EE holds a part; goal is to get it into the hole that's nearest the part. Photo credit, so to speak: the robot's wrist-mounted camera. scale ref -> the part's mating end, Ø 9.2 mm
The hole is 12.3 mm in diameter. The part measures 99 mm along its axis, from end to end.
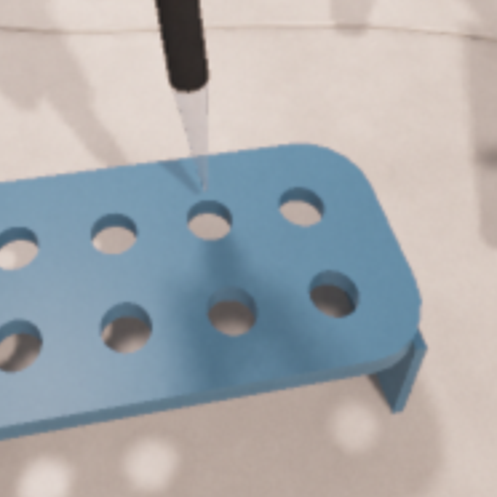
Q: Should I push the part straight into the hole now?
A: No. Swing the part's upper end 7.7° to the right, pivoting on its leading end. Move the part 1.5 mm to the right and 4.9 mm nearer to the camera. Then guide it straight in.
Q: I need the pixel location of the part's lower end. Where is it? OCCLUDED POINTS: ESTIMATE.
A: [205, 188]
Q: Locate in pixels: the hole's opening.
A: [209, 219]
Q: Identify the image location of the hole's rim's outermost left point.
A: [186, 217]
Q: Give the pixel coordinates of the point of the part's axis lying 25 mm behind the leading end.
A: [195, 121]
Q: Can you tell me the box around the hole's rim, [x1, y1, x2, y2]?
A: [186, 199, 232, 239]
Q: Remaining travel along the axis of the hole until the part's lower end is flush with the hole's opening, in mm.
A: 6.4 mm
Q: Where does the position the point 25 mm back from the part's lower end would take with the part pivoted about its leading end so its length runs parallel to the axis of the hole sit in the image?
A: [209, 123]
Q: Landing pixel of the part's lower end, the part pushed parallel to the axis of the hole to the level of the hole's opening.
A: [204, 203]
